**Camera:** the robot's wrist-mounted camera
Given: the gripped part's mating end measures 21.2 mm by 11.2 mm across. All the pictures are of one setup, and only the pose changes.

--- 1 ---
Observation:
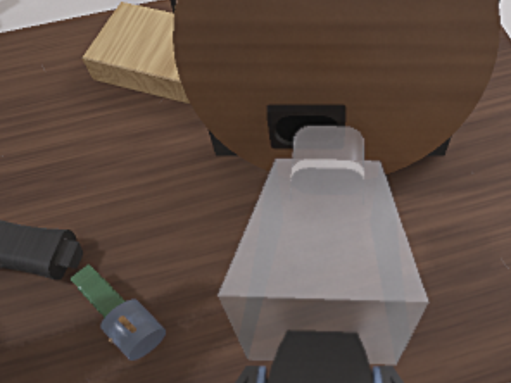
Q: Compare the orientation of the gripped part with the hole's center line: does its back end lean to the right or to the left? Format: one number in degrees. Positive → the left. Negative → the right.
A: +2

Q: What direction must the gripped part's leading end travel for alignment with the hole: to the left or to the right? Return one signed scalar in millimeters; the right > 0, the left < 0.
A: -7.2

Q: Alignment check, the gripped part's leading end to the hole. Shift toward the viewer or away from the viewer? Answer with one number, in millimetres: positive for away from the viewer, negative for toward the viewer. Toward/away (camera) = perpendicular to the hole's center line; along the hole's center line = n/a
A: +15.4

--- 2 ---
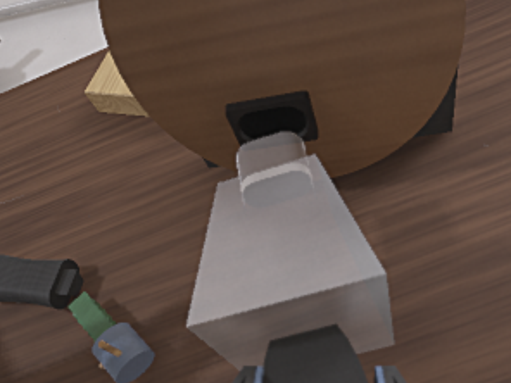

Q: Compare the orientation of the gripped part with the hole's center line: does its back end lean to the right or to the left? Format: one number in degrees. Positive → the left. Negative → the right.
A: -10

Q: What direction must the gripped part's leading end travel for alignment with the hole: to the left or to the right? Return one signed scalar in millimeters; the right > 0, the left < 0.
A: +0.6

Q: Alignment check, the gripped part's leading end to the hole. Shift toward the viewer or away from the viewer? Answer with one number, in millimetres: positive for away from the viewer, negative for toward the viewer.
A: +2.0

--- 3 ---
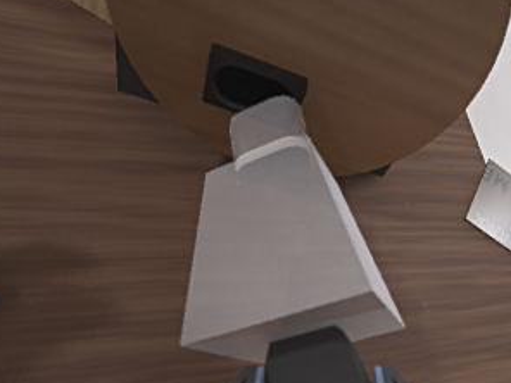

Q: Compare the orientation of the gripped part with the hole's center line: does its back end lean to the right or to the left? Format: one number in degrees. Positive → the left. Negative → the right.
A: -16

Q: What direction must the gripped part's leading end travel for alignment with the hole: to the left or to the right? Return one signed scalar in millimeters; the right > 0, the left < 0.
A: -3.8

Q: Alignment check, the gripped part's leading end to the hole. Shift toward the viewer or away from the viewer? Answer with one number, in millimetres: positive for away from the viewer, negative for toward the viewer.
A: -1.4

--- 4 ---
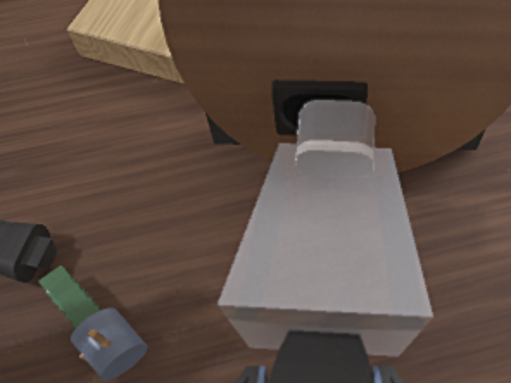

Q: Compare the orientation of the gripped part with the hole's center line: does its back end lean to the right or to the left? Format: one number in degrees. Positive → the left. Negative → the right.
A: +2

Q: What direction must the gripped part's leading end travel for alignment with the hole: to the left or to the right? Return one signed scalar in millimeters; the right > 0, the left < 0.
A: -5.1

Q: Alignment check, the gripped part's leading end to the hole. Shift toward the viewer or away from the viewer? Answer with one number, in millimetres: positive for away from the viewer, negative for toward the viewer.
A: +4.0

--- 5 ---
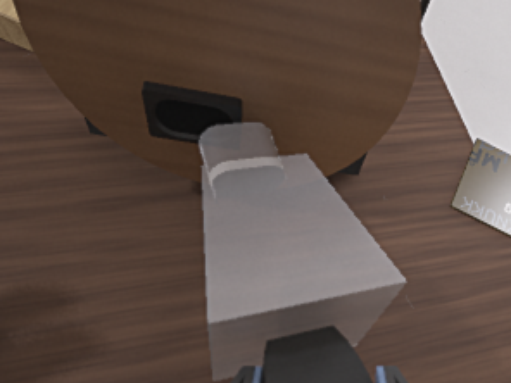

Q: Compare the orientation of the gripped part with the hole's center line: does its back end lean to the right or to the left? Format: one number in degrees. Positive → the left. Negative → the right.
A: -19

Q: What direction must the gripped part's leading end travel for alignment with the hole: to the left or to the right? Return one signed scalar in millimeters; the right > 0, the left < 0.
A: -11.9

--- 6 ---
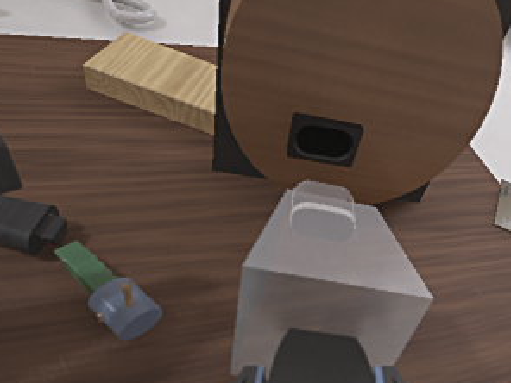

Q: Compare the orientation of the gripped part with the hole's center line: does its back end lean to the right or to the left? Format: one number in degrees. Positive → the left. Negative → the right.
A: +3

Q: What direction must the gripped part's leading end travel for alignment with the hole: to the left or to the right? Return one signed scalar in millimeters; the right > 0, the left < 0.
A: +2.0

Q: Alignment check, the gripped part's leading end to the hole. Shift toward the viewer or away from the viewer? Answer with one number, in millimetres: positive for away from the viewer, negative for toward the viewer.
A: -0.5

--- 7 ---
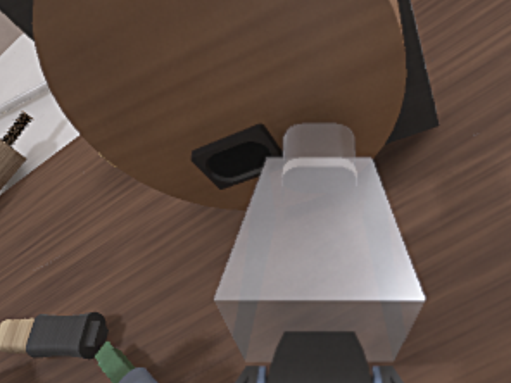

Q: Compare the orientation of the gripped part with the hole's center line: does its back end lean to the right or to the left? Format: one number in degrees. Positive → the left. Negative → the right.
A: +2

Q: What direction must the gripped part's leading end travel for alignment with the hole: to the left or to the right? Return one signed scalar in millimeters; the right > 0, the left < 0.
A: -24.8

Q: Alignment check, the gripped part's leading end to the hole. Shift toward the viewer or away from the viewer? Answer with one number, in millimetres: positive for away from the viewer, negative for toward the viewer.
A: +12.8

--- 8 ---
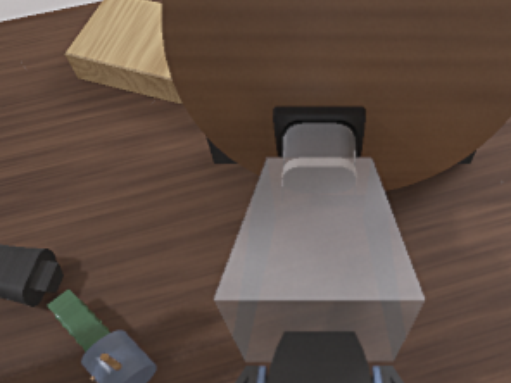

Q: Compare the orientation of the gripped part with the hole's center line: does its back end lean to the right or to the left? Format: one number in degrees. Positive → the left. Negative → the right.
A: 0

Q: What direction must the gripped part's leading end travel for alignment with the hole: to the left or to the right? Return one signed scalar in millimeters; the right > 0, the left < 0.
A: 0.0

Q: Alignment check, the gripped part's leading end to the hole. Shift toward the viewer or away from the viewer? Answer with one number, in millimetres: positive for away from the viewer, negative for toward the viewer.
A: 0.0
